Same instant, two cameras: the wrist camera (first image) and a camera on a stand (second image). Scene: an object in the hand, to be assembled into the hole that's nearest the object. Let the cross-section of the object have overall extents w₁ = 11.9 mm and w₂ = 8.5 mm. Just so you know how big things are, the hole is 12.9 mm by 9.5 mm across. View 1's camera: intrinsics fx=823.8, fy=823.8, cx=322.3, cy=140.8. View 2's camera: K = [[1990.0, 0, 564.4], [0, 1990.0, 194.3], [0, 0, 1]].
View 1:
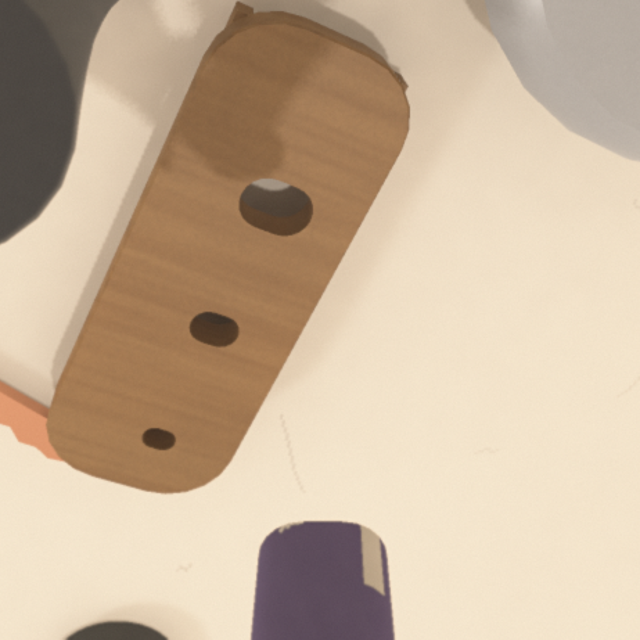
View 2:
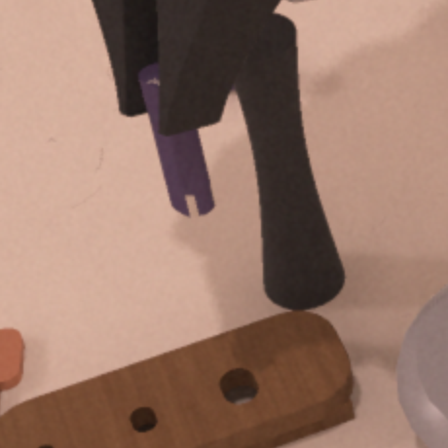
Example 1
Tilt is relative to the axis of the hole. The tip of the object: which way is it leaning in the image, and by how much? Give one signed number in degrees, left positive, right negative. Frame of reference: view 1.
-6°

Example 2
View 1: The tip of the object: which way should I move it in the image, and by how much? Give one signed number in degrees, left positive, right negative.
6°

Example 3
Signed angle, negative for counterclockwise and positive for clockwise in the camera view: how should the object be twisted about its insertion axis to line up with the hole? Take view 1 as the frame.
26°

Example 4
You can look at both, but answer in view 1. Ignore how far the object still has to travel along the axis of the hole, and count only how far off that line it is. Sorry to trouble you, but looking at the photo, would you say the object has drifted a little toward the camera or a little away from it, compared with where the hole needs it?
away

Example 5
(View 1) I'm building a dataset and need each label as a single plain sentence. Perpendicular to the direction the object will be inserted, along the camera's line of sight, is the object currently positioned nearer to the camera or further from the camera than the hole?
It is positioned further from the camera.

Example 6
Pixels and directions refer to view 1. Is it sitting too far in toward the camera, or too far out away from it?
Too far out away from it

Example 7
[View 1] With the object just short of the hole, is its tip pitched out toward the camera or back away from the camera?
Back away from the camera

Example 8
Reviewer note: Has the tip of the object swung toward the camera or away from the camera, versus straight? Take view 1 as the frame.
The tip has swung 4° away from the camera.
